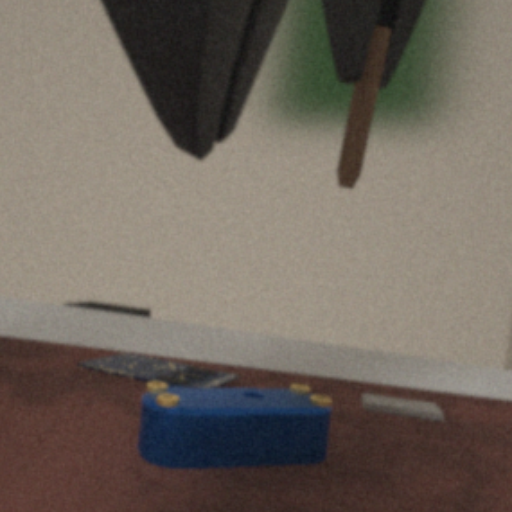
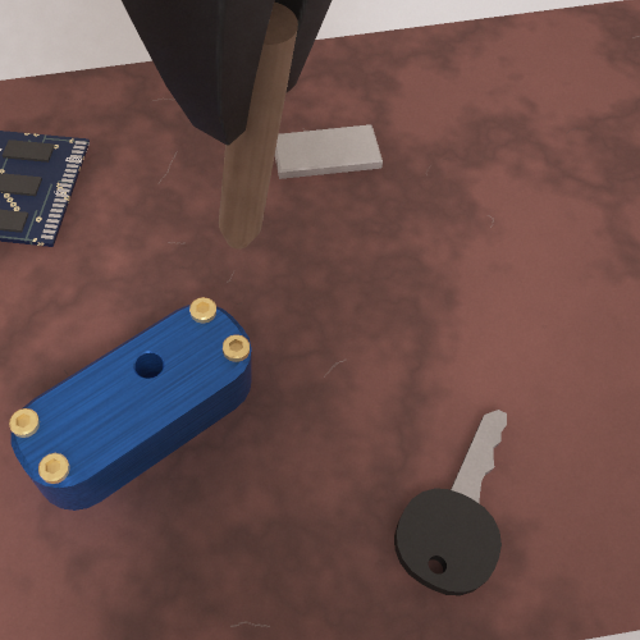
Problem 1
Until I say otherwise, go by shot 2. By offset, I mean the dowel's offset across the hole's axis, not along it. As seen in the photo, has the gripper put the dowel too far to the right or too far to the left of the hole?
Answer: It has put it too far to the right.
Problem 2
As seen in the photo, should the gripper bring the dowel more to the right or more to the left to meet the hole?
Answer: It should bring it more to the left.
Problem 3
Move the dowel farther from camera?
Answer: Yes
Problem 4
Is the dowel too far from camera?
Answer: No
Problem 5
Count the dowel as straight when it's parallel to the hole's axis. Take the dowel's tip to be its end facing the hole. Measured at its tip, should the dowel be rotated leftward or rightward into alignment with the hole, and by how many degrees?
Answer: Rightward, 5°
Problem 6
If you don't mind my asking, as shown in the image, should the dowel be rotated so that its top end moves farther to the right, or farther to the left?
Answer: Its top end should move 5° farther to the left.
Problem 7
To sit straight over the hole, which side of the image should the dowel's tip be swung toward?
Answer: Right
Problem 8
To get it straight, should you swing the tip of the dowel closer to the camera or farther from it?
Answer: closer
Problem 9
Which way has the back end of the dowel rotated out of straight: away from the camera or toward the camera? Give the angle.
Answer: Toward the camera, 5°
